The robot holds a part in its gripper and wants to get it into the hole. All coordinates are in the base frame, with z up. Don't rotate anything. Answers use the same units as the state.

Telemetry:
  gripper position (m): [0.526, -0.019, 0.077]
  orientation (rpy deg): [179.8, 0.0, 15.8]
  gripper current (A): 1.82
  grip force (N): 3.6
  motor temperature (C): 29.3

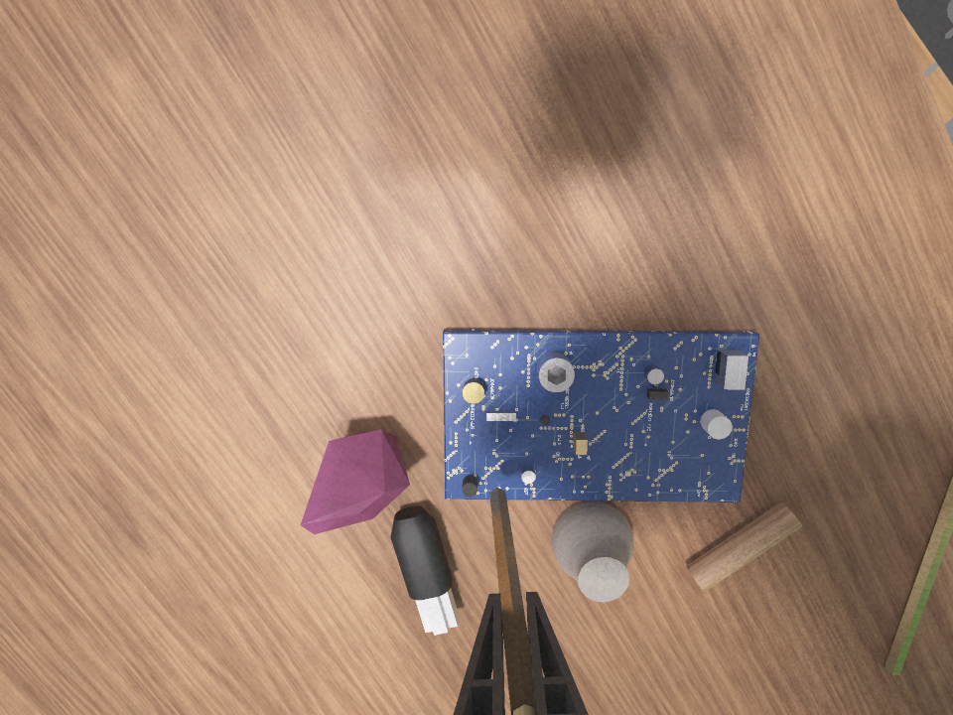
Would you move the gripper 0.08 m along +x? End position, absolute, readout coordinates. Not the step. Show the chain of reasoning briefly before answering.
Now at [0.526, -0.019, 0.077]
Move by [0.080, 0.000, 0.000]
x: 0.526 + 0.080 = 0.606
y: -0.019 + 0.000 = -0.019
z: 0.077 + 0.000 = 0.077
So: [0.606, -0.019, 0.077]
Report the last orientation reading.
[179.8, 0.0, 15.8]
